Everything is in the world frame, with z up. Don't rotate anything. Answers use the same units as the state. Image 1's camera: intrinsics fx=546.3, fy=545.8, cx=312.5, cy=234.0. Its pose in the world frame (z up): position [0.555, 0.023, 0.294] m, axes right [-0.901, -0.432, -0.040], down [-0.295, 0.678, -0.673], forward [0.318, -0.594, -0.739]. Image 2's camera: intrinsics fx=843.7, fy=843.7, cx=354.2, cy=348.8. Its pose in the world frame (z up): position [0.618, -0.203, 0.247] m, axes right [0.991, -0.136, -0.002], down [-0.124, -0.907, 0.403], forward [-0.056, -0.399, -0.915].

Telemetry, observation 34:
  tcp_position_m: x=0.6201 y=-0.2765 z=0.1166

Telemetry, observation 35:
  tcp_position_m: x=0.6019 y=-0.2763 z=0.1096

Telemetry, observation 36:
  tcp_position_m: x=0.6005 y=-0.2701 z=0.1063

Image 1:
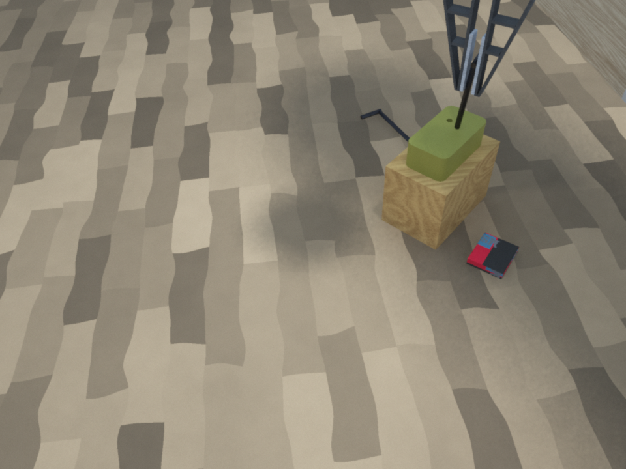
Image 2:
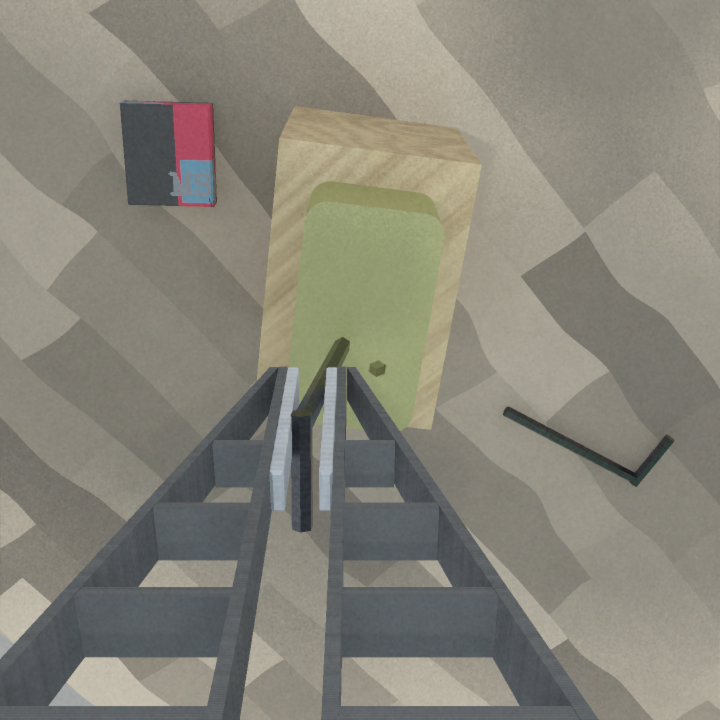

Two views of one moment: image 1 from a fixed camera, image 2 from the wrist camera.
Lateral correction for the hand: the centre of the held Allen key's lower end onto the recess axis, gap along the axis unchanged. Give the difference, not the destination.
x=0.0069 y=-0.0077 z=0.0000

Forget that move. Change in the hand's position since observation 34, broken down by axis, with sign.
x=-0.0196 y=0.0064 z=-0.0103

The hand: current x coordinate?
0.6005 m
